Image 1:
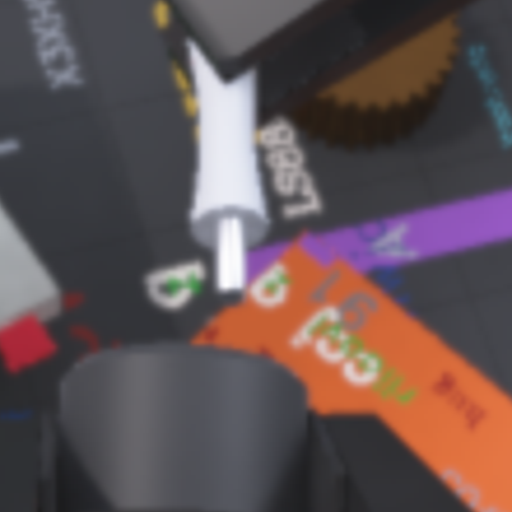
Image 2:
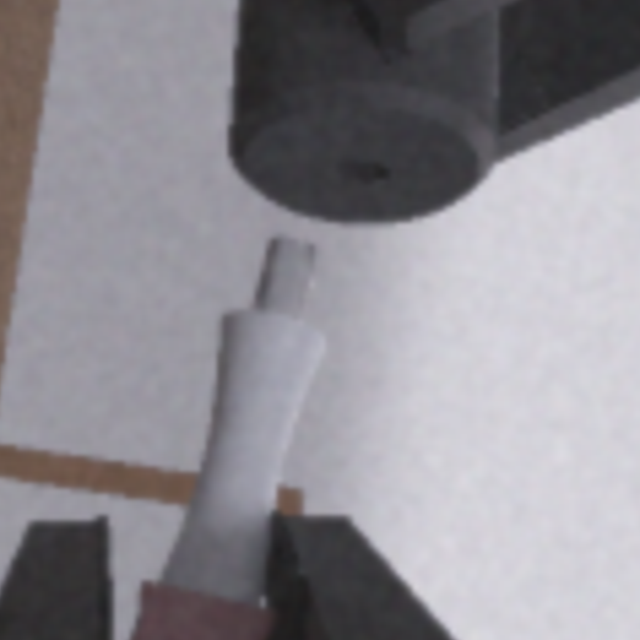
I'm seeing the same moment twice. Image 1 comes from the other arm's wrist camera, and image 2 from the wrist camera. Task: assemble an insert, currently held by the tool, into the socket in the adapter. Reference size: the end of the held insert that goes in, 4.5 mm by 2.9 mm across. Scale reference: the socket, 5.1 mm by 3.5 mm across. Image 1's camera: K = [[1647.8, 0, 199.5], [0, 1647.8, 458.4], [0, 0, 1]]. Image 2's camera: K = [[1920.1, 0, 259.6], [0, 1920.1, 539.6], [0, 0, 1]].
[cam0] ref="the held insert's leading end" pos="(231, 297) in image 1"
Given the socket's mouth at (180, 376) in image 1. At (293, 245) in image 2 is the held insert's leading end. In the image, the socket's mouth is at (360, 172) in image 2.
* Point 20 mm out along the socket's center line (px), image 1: (187, 187)
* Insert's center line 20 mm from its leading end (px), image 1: (226, 134)
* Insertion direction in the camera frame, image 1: [-0.04, 0.97, -0.23]
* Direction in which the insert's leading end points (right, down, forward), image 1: [0.02, 0.92, -0.39]
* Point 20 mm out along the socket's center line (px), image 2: (351, 374)
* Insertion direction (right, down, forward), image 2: [0.06, -0.95, 0.32]
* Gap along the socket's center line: 10 mm
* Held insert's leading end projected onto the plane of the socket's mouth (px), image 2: (299, 140)
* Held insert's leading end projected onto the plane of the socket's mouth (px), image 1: (228, 393)
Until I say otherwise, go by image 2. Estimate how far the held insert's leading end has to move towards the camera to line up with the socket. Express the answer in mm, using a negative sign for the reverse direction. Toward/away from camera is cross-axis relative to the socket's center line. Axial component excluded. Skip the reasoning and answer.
-5
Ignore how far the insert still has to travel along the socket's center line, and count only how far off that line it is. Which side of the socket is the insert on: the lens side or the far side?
the lens side
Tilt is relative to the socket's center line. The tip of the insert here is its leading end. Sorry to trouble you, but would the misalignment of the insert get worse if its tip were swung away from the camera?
No
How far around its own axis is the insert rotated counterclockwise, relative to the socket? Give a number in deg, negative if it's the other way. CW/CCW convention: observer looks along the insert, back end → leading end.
0.0
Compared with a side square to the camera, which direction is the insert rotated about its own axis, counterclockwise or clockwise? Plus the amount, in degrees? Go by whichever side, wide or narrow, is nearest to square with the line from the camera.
Hard to tell from this view: somewhere between 14.0 degrees clockwise and 36.0 degrees counterclockwise. I'd look again from closer, or from another side.
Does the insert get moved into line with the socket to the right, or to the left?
right
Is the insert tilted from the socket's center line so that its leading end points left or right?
Right
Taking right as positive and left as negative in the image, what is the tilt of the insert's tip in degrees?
9.5°
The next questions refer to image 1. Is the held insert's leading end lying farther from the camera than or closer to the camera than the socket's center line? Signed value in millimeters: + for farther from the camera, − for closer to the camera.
6
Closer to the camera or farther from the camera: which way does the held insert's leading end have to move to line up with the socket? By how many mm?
Closer, 6 mm
